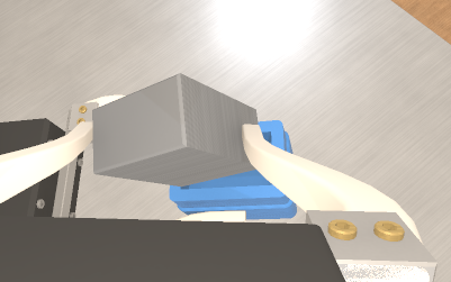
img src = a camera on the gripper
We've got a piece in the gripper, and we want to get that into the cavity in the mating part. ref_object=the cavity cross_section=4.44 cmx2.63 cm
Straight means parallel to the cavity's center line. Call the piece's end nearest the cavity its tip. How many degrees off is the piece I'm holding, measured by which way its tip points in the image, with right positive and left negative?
20°

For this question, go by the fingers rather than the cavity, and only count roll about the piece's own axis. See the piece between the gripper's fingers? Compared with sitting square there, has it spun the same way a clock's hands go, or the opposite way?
It has spun the opposite way to a clock's hands, by 8°.

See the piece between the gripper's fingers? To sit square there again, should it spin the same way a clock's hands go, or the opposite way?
It should spin the same way as a clock's hands, by 8°.

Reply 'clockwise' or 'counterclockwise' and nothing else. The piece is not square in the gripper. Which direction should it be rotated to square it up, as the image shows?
clockwise

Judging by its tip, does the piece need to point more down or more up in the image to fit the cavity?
down

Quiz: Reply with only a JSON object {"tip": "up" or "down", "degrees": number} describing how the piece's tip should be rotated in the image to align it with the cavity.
{"tip": "down", "degrees": 7}

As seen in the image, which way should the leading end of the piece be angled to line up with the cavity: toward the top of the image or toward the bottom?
bottom

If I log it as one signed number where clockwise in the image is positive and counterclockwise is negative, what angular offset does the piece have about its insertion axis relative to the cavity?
-4°
